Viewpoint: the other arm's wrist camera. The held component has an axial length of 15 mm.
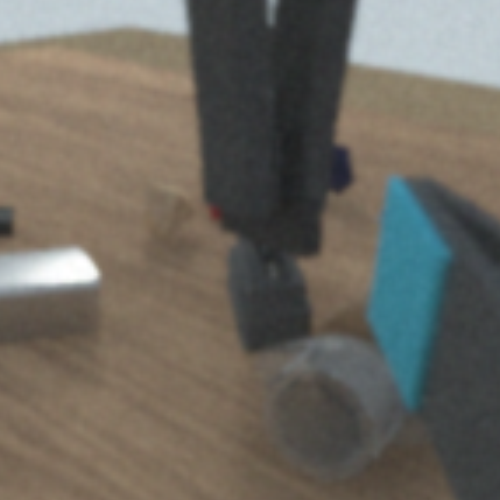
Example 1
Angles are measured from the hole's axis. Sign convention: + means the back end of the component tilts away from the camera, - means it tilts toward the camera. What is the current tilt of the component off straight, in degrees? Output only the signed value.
+6.1

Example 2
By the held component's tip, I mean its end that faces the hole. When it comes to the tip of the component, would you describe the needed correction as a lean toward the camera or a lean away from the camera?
Away
